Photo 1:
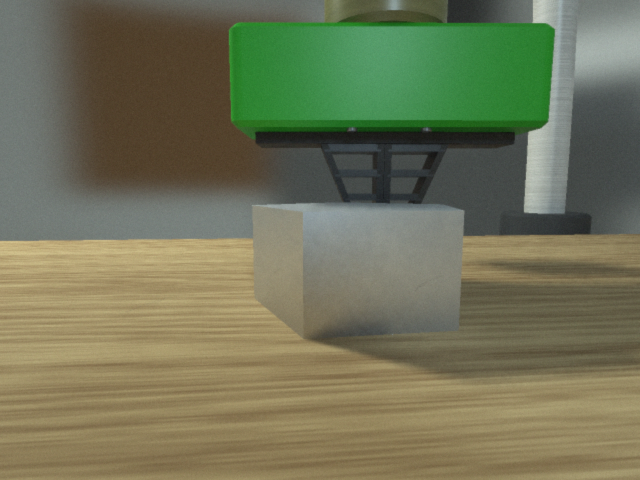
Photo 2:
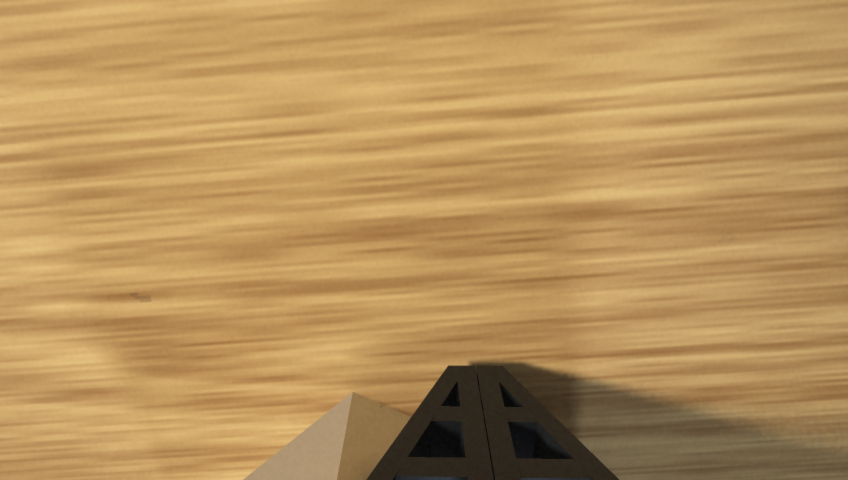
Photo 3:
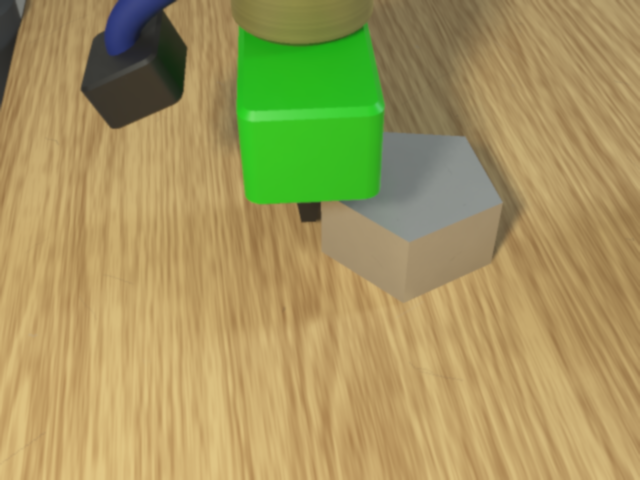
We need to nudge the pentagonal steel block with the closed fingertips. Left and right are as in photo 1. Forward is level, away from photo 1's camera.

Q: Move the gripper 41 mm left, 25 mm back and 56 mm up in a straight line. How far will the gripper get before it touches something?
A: About 1 mm
